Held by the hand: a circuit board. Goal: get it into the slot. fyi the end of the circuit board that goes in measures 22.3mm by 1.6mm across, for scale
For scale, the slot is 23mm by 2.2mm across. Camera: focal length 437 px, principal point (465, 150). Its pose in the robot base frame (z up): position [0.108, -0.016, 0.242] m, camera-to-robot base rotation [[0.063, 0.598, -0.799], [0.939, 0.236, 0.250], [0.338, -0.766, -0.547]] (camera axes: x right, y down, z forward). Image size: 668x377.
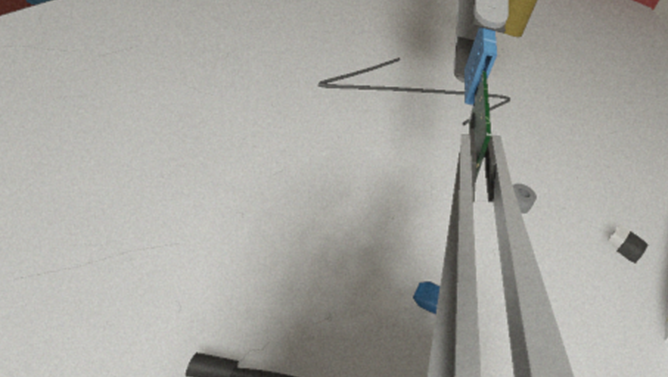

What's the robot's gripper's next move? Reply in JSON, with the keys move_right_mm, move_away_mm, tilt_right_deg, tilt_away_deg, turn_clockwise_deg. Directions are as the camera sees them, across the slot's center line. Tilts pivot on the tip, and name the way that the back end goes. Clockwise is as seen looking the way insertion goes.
{"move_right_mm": 1.3, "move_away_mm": -3.2, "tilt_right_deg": 0, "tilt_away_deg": 8, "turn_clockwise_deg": 3}
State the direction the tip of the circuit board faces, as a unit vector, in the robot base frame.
[-1.00, 0.05, 0.06]
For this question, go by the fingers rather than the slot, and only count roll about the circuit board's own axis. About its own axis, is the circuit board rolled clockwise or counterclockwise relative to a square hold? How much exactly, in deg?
clockwise, 10.6°
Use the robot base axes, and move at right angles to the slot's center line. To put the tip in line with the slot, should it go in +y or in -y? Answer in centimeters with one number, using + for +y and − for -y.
-0.01
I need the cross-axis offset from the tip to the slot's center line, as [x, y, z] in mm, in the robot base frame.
[0.6, -0.1, 3.4]
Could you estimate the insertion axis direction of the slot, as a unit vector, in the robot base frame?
[-0.98, 0.00, 0.18]
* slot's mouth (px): (480, 80)
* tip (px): (477, 97)
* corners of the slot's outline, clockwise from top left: (486, 54), (492, 56), (474, 103), (468, 101)
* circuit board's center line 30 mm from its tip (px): (479, 147)
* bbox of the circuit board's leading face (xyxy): [468, 71, 486, 121]
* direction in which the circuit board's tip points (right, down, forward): [0.00, -0.63, 0.78]
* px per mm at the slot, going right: 2.6
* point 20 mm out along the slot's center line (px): (481, 115)
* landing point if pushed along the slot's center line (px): (477, 87)
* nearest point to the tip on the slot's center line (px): (480, 90)
